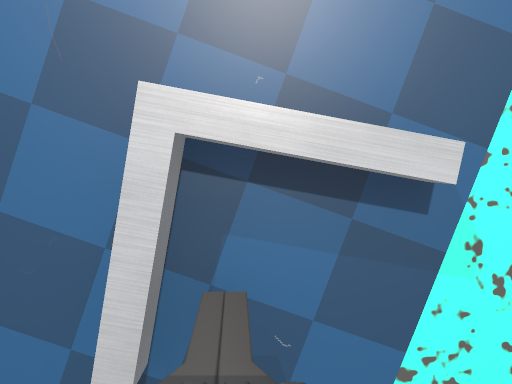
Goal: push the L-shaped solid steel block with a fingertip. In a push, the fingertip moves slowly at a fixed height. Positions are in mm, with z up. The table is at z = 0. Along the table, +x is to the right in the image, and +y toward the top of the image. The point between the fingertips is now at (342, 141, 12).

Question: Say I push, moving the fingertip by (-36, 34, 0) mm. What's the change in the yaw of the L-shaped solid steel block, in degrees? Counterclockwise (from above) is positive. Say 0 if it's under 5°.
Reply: -20

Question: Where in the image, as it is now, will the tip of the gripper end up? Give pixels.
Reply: (123, 216)
